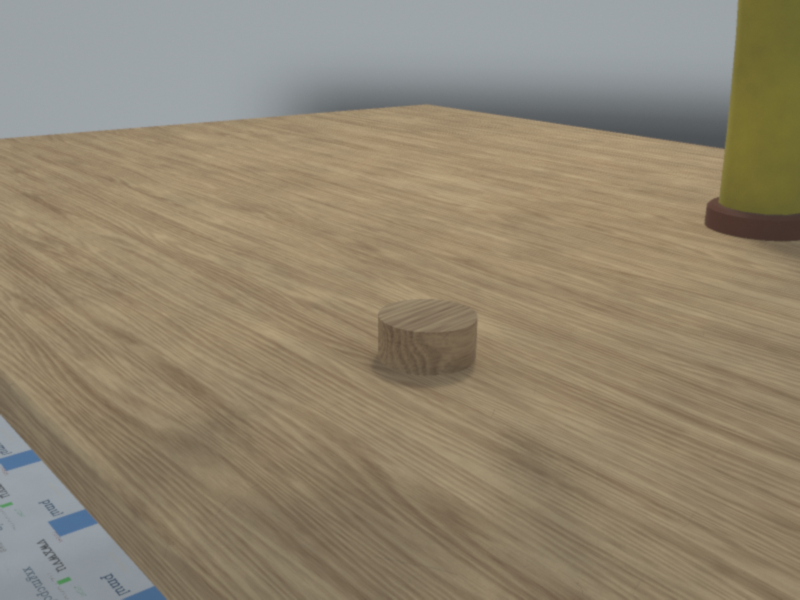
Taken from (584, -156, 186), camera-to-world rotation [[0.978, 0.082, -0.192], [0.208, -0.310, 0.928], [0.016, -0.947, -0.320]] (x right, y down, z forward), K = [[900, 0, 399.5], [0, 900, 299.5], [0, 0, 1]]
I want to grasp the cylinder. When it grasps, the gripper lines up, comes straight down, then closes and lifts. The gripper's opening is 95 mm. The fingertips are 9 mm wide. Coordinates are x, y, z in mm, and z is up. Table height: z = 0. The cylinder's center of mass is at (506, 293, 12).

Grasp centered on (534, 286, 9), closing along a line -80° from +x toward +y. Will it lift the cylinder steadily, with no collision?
No.
